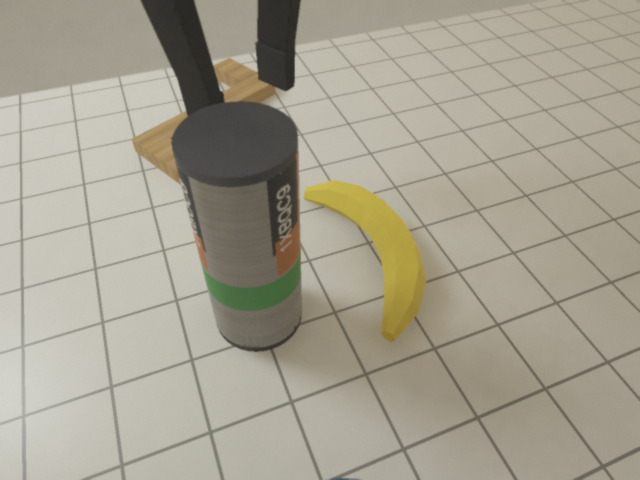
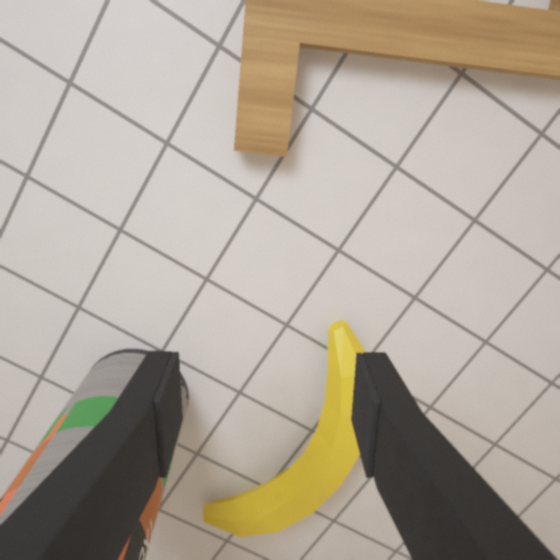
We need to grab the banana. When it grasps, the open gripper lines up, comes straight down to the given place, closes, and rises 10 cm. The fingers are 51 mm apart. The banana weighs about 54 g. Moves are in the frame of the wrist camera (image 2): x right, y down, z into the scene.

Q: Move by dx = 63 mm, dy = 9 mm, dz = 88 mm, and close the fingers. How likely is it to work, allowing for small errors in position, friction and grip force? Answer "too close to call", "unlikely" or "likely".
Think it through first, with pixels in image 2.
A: Open fingertips: (349, 364) and (455, 365)
Their height above the table: 12 mm
Way in: a finger hits the banana at (350, 395).
Answer: unlikely

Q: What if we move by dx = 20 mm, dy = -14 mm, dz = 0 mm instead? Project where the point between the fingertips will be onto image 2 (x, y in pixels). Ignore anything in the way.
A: (333, 340)

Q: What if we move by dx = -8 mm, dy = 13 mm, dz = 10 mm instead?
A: (244, 420)

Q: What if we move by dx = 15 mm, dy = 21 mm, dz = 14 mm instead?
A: (316, 442)

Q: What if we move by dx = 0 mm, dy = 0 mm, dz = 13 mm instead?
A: (268, 377)

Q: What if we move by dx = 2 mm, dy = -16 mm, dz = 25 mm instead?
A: (275, 324)

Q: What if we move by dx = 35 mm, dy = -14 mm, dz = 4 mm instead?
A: (383, 338)
